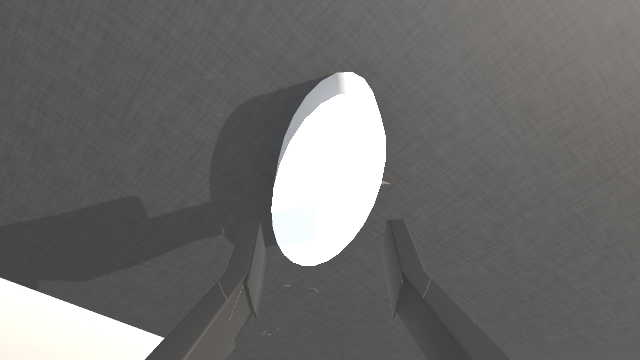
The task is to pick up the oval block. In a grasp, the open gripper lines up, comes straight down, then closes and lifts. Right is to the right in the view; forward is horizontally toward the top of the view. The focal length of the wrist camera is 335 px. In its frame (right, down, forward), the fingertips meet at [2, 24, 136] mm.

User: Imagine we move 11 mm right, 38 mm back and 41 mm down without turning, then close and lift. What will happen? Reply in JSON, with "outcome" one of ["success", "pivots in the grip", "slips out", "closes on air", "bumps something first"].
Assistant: {"outcome": "bumps something first"}

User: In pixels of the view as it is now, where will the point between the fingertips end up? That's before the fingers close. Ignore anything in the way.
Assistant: [341, 231]

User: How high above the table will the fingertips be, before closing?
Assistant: 3 mm
